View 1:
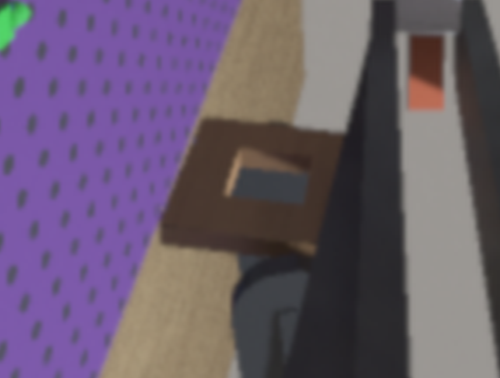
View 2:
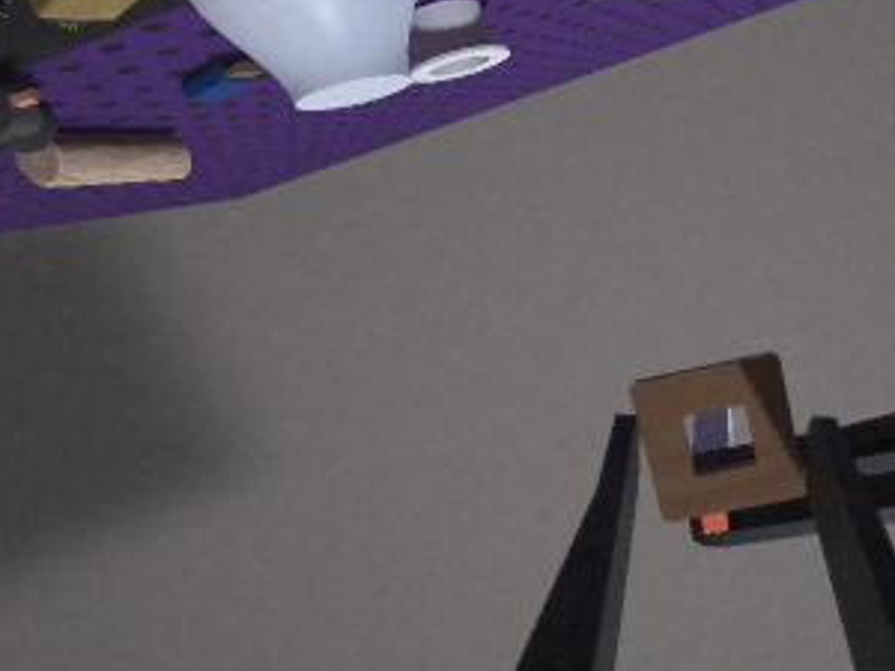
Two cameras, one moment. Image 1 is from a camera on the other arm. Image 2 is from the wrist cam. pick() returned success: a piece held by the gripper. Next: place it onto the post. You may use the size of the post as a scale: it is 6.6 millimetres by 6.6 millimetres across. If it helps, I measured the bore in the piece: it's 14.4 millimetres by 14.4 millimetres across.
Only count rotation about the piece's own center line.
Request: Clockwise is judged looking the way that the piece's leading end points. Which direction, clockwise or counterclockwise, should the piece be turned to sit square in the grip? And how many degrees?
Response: Clockwise, 13.8°
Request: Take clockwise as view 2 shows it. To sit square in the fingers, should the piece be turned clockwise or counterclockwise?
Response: Clockwise
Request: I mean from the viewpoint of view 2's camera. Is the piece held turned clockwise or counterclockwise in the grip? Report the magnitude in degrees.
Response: Counterclockwise, 13.8°
